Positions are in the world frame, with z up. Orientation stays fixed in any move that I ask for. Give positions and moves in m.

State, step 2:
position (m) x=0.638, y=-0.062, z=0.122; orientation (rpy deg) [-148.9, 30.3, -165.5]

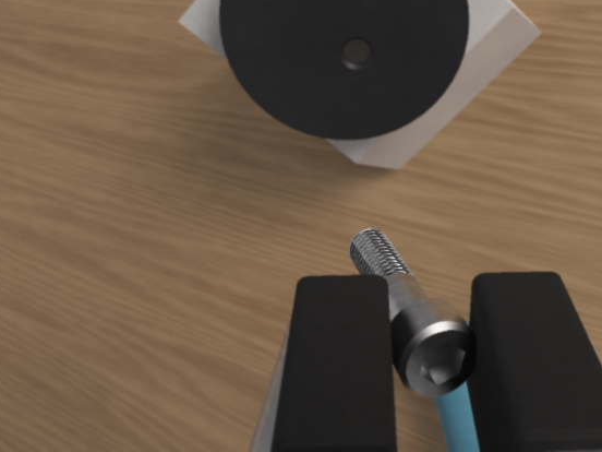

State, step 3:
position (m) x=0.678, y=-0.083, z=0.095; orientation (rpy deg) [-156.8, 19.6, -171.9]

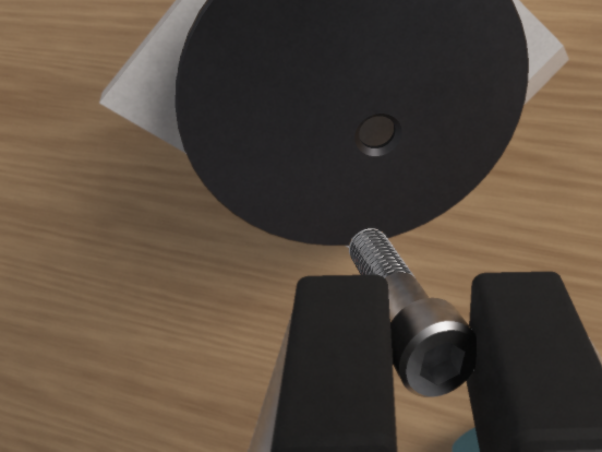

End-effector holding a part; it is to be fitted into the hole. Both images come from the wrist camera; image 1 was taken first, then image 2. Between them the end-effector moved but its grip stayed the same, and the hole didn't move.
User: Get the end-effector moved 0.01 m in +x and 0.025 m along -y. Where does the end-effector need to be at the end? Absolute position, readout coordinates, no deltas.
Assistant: x=0.688, y=-0.108, z=0.095
